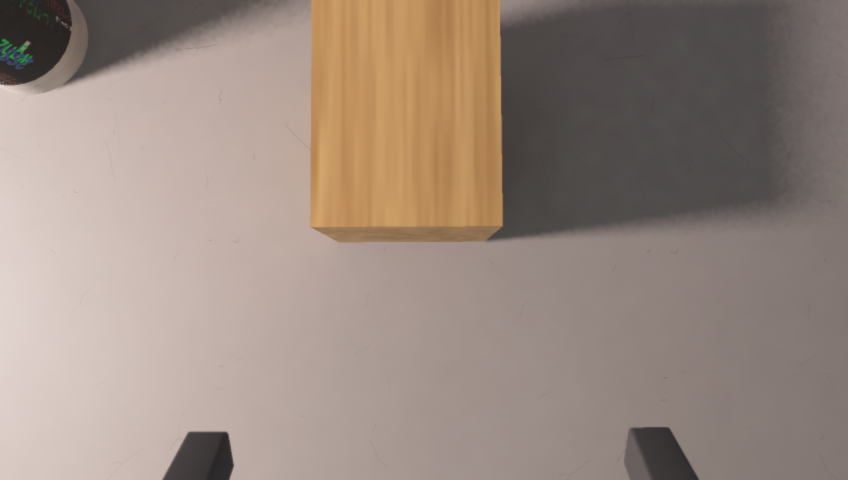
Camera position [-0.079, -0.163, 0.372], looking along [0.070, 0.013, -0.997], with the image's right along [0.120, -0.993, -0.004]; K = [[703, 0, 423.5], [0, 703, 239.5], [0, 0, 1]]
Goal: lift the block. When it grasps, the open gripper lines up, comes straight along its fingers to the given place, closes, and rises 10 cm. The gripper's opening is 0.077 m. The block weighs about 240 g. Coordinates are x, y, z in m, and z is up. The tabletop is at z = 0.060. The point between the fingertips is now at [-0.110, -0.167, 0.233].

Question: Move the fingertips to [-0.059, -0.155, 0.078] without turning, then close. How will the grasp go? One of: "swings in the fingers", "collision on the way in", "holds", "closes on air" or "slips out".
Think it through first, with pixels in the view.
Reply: Open fingertips: [320, 239] and [504, 237]
Their height above the table: 0.018 m
Way in: clear.
The fingers overlap it by 0.009 m from their tips.
Width at the pads: 0.064 m
Once gripped, the pads press on it head-on.
Weight: about 240 g
Center of mass: [408, 132]
The pads can hold that.
Answer: holds
